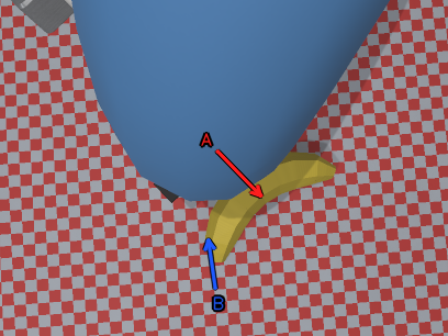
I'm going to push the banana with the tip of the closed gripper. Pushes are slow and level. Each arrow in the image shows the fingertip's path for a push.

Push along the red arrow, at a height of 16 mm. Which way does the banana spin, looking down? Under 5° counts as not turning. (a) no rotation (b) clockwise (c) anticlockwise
a
